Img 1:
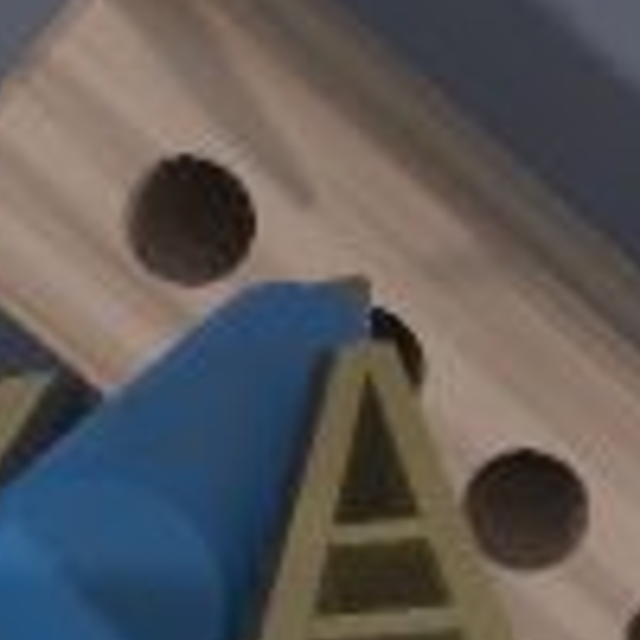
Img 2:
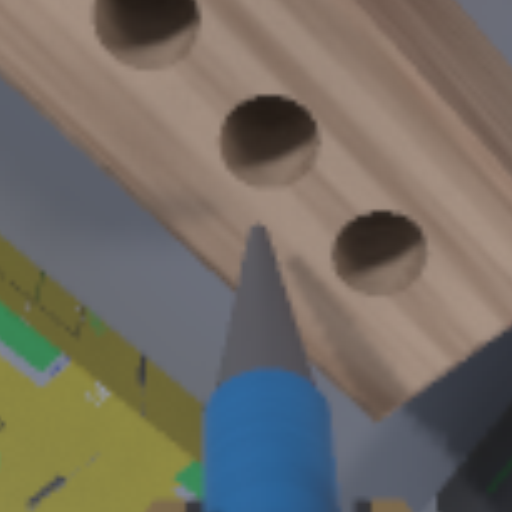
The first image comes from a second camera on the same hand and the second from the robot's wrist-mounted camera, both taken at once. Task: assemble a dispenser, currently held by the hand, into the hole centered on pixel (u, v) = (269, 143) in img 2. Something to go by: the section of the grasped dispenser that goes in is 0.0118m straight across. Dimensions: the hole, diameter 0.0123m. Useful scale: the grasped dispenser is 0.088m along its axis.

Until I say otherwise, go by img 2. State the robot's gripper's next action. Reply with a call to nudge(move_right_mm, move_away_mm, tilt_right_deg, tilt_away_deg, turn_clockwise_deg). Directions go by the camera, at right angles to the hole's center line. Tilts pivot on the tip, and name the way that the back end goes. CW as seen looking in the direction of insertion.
nudge(1.4, -8.8, -2, -2, 0)
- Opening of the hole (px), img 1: (360, 368)
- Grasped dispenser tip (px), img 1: (357, 287)
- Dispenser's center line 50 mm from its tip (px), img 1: (254, 412)
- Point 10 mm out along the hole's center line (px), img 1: (348, 394)
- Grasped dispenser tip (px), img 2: (258, 232)
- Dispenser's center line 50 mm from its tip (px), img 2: (270, 496)
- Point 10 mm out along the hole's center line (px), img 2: (269, 181)
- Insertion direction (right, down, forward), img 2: [-0.01, -0.66, 0.76]
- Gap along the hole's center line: 6 mm
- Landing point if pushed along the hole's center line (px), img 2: (258, 208)
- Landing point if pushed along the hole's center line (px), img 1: (364, 275)
